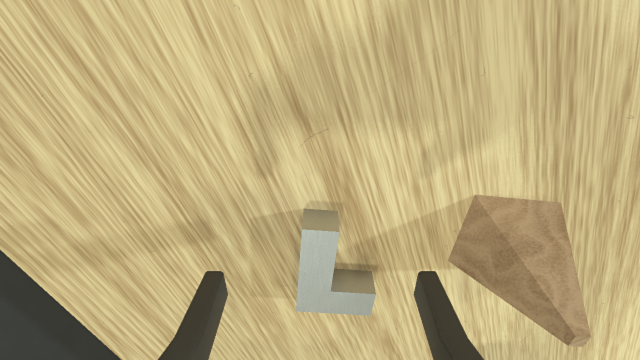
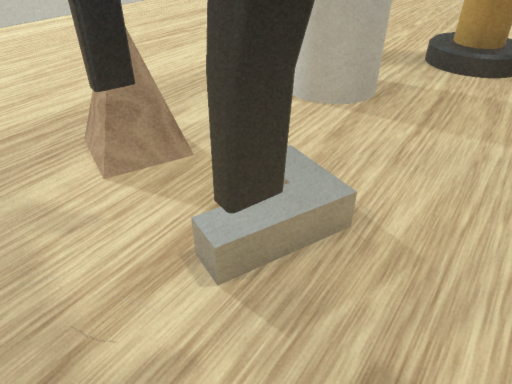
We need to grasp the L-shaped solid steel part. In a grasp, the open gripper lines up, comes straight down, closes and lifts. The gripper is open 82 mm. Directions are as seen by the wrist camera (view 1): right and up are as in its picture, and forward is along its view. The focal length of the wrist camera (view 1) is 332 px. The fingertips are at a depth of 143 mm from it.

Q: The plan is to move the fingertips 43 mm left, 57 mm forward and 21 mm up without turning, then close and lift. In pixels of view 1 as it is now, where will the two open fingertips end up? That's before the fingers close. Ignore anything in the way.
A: (180, 220) and (316, 220)

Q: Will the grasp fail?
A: Yes

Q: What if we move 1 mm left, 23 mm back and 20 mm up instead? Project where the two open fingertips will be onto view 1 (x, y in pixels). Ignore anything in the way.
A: (206, 248) and (432, 248)

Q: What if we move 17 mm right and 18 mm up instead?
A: (265, 243) and (455, 243)

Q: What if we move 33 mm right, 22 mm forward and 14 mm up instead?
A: (304, 242) and (468, 242)

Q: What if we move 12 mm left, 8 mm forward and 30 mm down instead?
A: (203, 345) and (383, 345)
